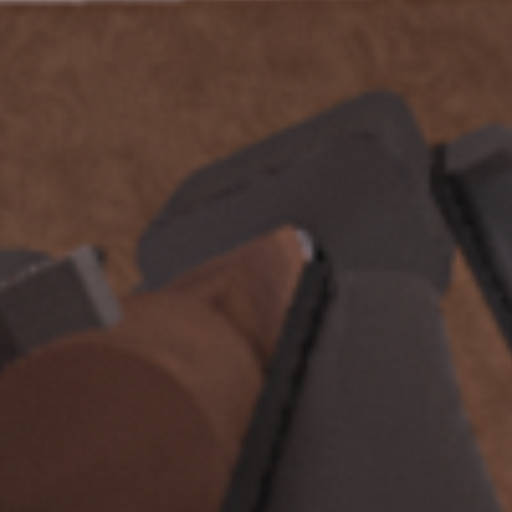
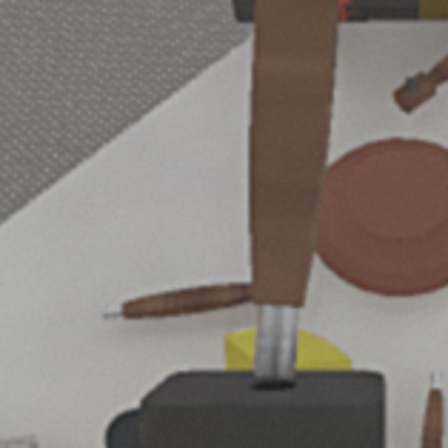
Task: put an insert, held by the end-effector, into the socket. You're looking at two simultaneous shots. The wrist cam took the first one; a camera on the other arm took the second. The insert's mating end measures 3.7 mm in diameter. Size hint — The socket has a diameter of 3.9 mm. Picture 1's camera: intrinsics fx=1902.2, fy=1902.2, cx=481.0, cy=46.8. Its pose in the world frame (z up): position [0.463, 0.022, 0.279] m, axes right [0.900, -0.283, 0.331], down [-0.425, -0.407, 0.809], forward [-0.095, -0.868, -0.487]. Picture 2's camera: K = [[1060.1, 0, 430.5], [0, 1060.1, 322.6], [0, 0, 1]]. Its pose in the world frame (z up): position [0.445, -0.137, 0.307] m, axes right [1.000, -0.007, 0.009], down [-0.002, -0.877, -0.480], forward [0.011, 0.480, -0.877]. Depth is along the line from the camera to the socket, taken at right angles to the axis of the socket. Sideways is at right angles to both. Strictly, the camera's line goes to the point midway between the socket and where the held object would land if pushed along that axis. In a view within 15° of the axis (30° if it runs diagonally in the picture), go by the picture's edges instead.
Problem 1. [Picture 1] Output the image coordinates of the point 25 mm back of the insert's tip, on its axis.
(238, 310)

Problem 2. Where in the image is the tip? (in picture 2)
(274, 377)

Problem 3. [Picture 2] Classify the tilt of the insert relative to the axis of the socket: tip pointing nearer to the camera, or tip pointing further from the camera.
nearer

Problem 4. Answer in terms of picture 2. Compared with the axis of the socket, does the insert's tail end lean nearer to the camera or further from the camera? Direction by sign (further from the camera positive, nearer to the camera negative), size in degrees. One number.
7

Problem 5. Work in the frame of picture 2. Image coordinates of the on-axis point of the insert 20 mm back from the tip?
(289, 152)

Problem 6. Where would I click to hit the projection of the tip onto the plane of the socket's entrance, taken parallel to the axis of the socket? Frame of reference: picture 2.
(274, 381)

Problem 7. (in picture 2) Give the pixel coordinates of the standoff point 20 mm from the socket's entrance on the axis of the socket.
(267, 154)

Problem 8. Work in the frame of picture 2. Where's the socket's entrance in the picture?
(273, 385)

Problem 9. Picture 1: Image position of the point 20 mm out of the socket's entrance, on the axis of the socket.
(263, 367)

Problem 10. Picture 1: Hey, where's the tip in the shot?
(289, 253)

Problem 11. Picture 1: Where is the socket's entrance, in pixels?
(302, 271)

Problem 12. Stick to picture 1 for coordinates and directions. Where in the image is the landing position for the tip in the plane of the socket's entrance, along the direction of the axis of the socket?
(290, 251)

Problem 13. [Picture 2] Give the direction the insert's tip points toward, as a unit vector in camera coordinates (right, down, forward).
[-0.07, 1.00, 0.02]

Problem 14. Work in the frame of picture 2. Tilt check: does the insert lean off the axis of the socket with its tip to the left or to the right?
left

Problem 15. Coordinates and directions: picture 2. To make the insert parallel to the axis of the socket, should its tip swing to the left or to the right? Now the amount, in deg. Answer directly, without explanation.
right, 5 degrees

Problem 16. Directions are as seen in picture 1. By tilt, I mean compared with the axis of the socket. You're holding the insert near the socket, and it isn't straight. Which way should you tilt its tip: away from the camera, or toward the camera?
toward

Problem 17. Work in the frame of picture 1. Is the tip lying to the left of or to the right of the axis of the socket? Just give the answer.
left
